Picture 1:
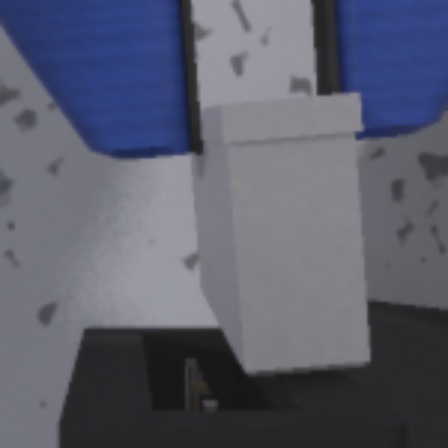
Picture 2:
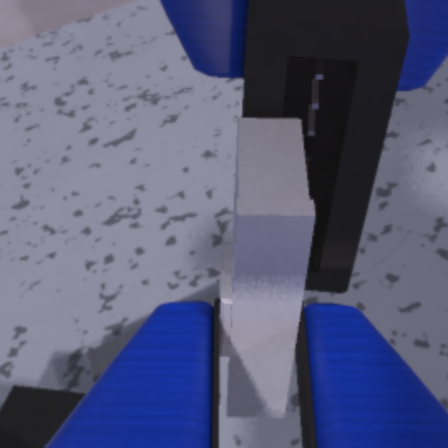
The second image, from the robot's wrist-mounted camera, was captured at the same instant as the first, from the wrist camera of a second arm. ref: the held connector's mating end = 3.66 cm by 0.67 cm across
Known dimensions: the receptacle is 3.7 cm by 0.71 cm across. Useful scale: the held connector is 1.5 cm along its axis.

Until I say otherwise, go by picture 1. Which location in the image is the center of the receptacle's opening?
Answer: (203, 363)

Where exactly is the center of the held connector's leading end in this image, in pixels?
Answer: (268, 323)

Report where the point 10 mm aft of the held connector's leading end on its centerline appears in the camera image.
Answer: (257, 173)

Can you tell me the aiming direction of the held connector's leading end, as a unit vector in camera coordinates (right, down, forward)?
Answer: [0.08, 0.99, 0.10]

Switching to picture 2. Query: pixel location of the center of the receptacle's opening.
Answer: (305, 180)

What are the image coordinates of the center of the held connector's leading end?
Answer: (259, 228)

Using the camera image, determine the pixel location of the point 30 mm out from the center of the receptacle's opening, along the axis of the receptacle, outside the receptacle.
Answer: (301, 436)

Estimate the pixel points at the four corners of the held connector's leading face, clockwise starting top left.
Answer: (237, 116), (300, 117), (277, 315), (228, 314)

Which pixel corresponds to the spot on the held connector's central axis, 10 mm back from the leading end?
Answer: (262, 297)

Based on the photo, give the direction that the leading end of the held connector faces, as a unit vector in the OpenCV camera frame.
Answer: [0.01, -0.66, 0.75]

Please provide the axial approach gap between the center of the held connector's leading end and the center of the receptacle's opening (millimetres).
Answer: 1.7 mm

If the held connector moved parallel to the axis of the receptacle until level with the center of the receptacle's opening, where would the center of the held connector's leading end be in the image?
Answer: (260, 217)

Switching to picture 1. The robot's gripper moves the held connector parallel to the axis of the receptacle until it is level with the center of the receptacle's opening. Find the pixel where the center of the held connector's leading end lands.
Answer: (268, 349)

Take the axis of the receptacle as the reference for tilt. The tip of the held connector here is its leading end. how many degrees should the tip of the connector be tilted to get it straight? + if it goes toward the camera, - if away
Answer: +3°

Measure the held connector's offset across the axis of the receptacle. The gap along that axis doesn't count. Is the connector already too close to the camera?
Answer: No

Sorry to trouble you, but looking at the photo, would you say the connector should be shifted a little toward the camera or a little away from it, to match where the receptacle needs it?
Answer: toward

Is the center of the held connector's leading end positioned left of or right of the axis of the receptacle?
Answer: right

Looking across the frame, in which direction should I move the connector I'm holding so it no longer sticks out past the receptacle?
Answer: To the left.

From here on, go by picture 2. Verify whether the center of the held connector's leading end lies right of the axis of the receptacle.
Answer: no

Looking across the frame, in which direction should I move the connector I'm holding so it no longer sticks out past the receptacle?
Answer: To the right.
